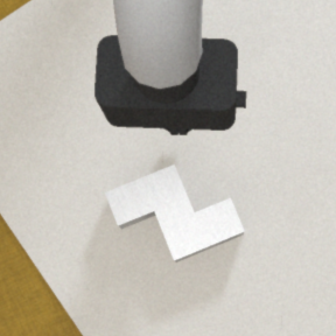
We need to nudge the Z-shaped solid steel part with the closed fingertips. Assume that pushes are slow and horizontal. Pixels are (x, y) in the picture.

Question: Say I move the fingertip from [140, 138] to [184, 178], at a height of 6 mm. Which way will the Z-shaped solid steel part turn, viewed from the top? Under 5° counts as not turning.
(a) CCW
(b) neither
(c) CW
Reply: c
